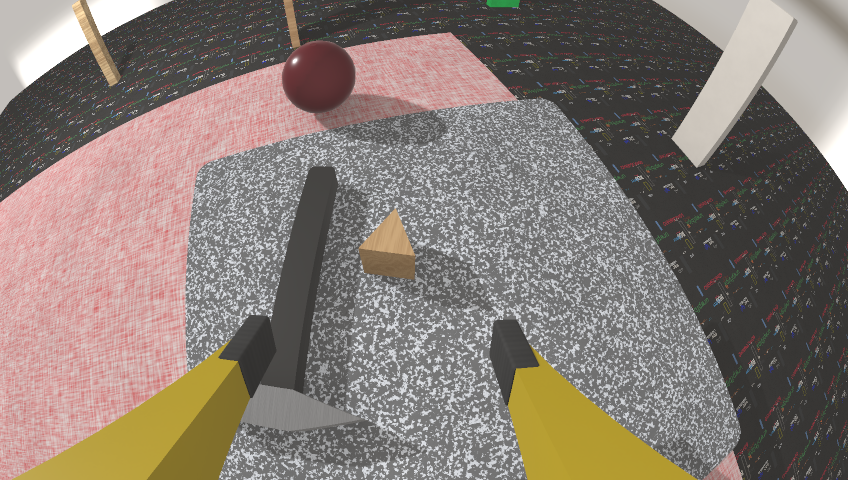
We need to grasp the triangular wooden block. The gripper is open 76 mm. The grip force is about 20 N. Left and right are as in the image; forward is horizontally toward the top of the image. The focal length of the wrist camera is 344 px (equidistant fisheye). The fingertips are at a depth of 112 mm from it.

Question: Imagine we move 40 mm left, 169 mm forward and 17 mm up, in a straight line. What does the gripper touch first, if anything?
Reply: Nothing

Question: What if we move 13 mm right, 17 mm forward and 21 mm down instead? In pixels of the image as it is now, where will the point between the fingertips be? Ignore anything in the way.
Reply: (418, 313)

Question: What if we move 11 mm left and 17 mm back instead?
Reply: (345, 388)
